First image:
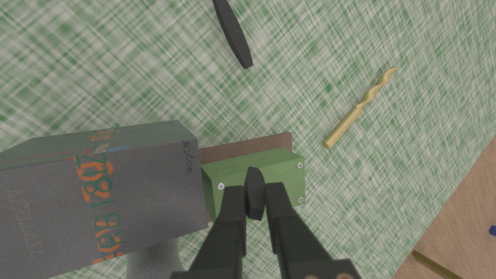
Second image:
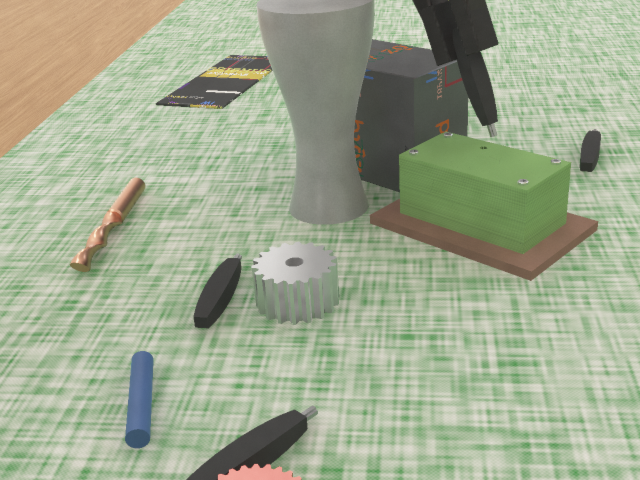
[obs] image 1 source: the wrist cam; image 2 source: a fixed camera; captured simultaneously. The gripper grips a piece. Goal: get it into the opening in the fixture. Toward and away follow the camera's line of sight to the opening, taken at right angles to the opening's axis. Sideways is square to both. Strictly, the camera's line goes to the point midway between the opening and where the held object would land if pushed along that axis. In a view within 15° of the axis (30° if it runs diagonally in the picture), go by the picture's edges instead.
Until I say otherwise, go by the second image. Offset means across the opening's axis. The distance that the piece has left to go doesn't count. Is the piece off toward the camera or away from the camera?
away from the camera
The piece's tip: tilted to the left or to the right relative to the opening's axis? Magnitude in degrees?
19° right
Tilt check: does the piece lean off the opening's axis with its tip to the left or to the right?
right
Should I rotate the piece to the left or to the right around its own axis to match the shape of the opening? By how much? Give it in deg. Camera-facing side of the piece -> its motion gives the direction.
Hard to tell from this view: somewhere between 5° right and 61° right. I'd look again from closer, or from another side.
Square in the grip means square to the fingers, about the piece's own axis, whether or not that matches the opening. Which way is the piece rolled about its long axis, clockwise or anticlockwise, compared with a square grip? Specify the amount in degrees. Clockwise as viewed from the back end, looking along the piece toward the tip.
Unclear from this view: probably between 30° clockwise and 26° anticlockwise. A closer look or another angle would help.
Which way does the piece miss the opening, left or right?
right
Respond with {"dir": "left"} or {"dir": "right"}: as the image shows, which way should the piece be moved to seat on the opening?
{"dir": "left"}
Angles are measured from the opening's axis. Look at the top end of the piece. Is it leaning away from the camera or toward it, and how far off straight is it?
Away from the camera, 15 degrees
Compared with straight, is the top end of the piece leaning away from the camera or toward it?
Away
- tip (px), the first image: (252, 167)
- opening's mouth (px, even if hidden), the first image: (253, 180)
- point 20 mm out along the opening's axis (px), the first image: (266, 191)
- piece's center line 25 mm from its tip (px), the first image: (253, 182)
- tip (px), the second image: (494, 136)
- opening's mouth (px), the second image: (483, 147)
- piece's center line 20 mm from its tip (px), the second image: (482, 100)
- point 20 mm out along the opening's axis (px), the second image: (484, 111)
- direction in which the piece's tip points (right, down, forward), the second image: [0.33, 0.93, 0.16]
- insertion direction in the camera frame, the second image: [0.06, 0.88, 0.47]
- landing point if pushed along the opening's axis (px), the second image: (493, 140)
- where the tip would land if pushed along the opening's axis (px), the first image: (250, 166)
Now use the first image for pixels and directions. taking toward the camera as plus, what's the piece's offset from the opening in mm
+9 mm
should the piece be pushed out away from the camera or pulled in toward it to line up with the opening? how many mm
pushed out away from the camera, 9 mm
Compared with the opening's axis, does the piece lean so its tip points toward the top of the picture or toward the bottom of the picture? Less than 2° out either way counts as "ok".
up
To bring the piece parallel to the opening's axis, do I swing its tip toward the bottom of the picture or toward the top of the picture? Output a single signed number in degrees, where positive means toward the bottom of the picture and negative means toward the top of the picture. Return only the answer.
+16
